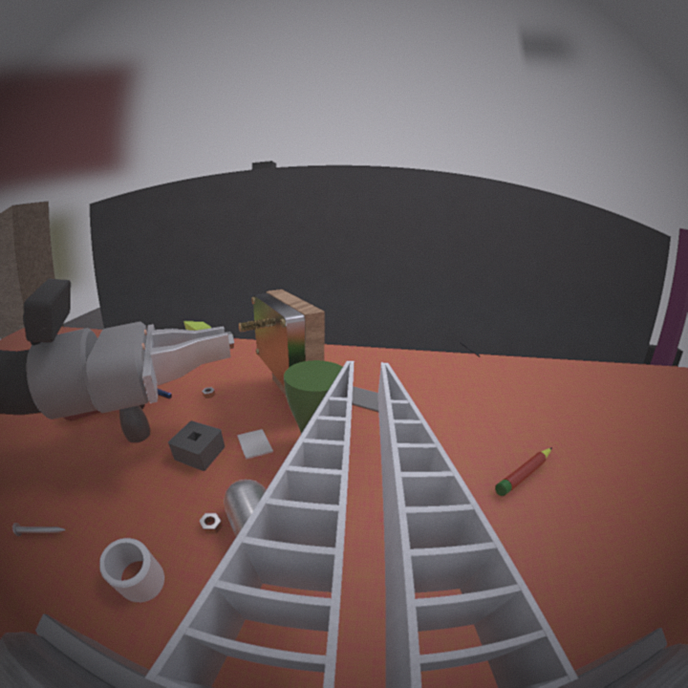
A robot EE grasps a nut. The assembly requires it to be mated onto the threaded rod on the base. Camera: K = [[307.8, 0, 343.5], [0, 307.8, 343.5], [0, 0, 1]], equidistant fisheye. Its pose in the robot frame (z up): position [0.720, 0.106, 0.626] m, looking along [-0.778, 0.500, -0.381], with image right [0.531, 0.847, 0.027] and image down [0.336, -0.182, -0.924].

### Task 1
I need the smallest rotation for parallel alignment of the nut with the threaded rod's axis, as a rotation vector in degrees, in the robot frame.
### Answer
[0, 0, -2]
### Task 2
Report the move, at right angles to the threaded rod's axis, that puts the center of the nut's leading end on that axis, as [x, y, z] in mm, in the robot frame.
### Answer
[0.0, 0.0, 9.6]
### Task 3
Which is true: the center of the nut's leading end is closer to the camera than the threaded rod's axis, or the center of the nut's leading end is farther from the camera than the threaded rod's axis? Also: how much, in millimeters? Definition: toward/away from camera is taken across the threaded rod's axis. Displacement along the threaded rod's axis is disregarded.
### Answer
Can't tell exactly from this view: somewhere between 4.0 mm closer and 14.0 mm farther. I'd look again from closer, or from another side.
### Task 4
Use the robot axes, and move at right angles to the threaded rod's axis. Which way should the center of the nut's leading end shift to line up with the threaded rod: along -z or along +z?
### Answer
+z
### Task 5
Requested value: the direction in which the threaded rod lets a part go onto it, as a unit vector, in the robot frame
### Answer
[0.00, 1.00, 0.00]
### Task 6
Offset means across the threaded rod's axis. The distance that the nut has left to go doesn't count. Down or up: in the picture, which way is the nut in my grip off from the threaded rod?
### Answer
down
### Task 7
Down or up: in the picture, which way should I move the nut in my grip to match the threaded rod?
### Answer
up
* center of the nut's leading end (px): (232, 339)
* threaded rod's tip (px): (239, 327)
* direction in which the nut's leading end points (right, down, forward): [0.83, -0.19, 0.52]
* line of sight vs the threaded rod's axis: 78.5°
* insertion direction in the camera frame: [0.85, -0.18, 0.50]
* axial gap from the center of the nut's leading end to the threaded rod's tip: 7.7 mm
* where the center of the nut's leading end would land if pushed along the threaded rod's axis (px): (240, 338)
